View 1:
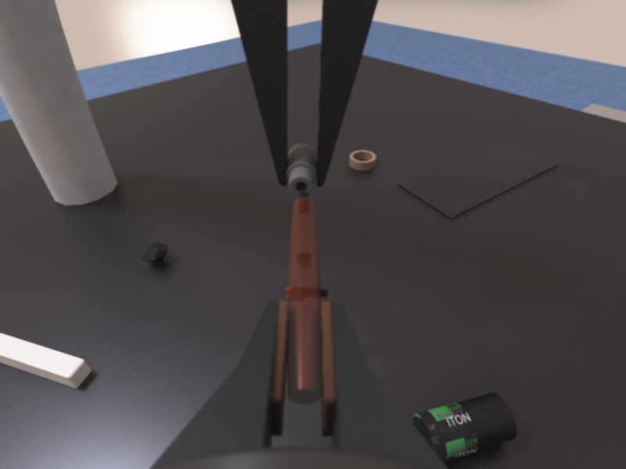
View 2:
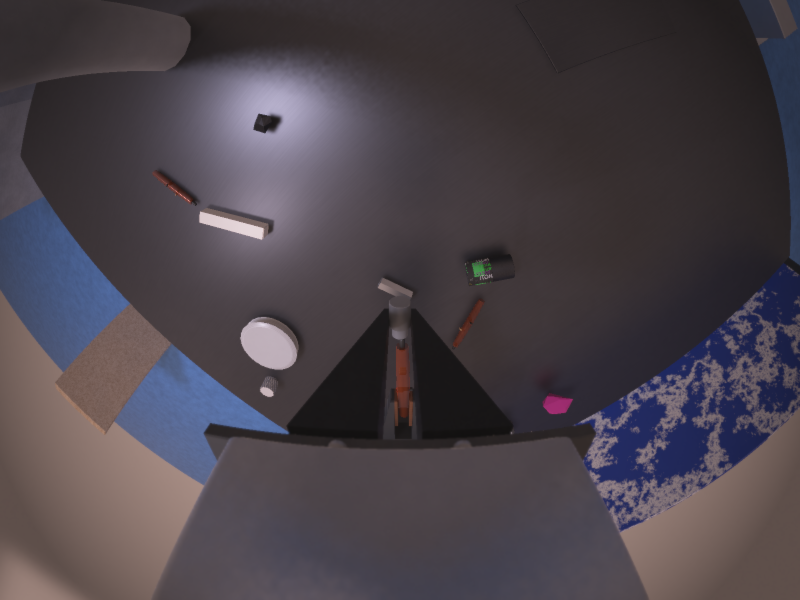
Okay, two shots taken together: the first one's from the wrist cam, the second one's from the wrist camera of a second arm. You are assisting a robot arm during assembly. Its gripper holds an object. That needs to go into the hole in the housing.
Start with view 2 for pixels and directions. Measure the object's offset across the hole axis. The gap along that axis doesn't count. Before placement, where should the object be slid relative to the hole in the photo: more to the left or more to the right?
It should be slid more to the left.

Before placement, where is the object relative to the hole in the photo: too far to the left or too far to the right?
It's too far to the right.

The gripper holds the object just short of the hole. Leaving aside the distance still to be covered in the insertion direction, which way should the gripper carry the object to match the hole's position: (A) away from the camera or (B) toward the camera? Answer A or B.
B

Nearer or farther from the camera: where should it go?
nearer

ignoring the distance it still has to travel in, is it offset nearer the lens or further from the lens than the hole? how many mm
further from the lens, 1.3 mm
